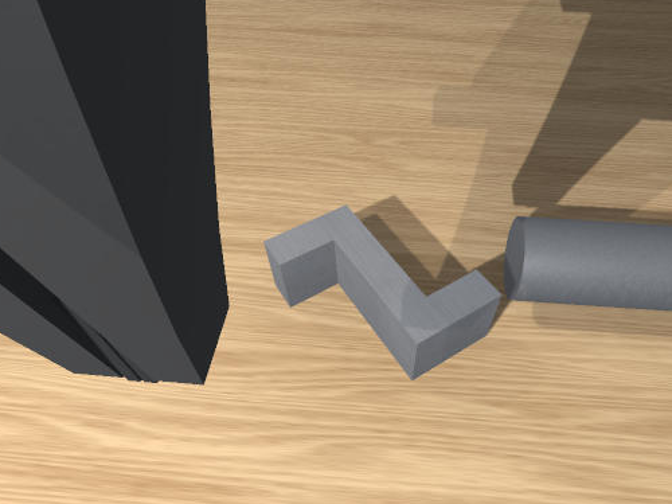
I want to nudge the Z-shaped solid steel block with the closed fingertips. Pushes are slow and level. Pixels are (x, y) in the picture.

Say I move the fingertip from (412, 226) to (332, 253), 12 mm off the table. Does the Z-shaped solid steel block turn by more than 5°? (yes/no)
yes
